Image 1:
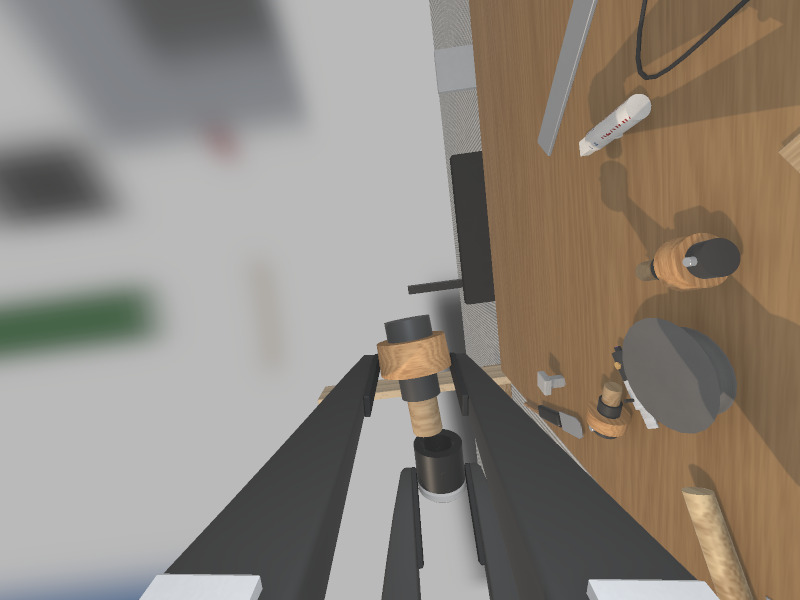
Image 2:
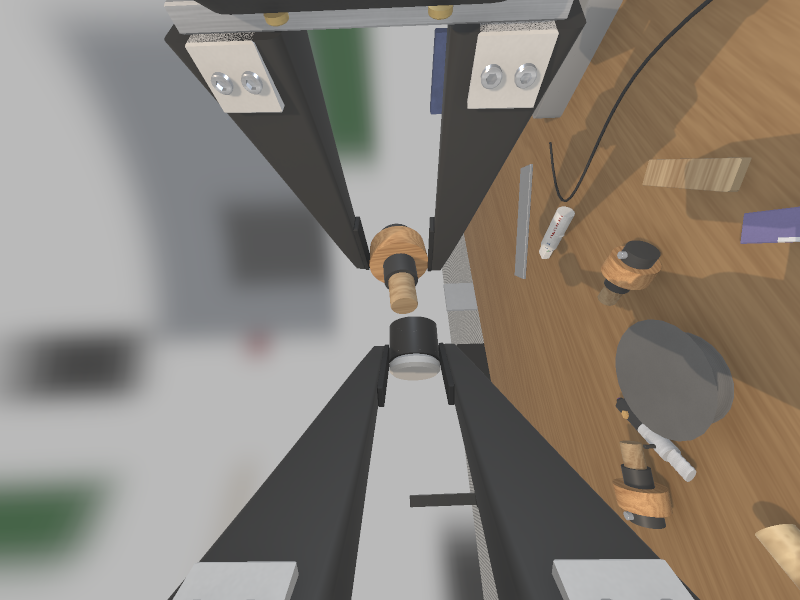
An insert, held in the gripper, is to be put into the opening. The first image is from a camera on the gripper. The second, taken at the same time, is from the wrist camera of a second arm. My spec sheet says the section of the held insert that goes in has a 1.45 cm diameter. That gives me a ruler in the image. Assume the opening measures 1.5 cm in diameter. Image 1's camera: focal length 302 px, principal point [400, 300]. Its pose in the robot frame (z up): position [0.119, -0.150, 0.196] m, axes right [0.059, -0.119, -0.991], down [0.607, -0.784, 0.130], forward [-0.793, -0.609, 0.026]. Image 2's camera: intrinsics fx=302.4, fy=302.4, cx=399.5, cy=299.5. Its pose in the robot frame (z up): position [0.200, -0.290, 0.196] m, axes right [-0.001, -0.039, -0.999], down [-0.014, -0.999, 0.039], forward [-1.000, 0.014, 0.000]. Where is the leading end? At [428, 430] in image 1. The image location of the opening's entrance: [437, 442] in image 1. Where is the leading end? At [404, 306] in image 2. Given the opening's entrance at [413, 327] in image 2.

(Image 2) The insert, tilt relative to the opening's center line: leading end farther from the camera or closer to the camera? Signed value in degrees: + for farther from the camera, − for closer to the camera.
-7
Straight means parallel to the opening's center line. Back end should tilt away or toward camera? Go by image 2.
toward
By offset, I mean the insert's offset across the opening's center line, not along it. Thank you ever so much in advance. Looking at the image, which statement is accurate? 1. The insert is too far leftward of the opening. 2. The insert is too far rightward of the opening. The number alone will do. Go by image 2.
1
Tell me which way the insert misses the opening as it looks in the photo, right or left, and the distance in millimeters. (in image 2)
Left, 4.1 millimeters
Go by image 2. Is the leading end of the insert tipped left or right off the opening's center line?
Right
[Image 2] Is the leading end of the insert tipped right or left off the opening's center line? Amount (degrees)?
Right, 5 deg
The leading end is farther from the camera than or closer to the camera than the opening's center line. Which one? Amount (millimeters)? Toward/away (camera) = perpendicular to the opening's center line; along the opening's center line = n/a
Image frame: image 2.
Closer, 5.2 mm
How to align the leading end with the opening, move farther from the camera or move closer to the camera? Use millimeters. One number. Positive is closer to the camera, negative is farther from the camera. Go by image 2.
-5.2
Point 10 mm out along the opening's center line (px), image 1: [435, 423]
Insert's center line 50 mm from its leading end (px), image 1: [408, 329]
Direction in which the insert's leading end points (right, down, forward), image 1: [0.19, 0.98, -0.01]
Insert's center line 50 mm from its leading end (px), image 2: [396, 243]
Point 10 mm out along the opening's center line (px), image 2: [412, 310]
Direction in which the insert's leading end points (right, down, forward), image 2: [0.09, 0.78, -0.62]
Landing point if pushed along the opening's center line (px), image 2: [404, 323]
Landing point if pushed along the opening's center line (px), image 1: [430, 449]
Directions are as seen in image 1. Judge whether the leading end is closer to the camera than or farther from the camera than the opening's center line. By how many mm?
Closer, 5.3 mm
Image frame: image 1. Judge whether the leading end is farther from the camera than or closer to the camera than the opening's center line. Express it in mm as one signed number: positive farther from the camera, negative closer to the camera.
-5.3
